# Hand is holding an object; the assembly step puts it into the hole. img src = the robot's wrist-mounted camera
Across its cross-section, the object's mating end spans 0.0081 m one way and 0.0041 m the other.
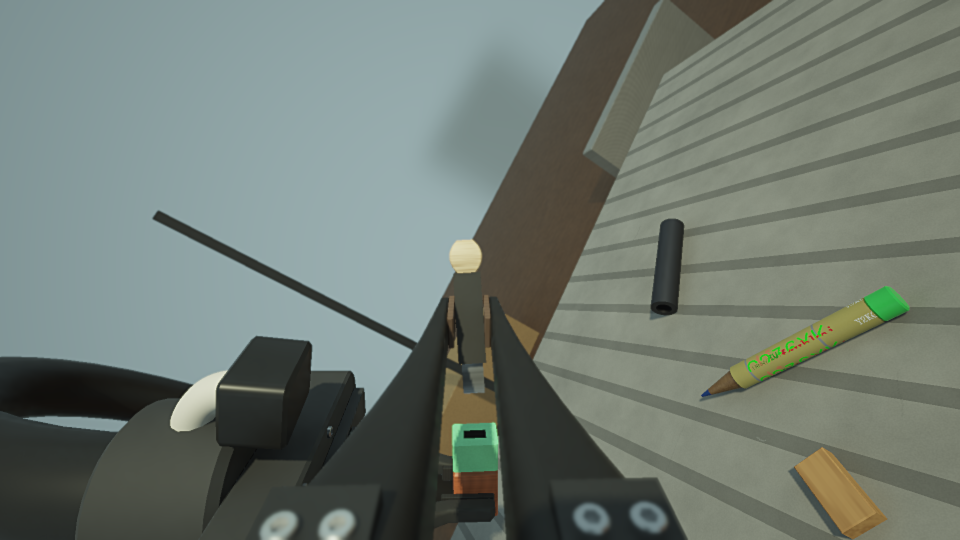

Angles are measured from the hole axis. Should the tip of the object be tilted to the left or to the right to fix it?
The tip should be tilted to the left.
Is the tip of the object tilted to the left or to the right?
The tip is tilted to the right.
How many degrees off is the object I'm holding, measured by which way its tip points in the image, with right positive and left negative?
3°
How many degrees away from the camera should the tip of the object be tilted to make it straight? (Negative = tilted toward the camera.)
23°
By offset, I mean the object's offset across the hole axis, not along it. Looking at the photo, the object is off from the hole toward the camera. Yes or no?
Yes
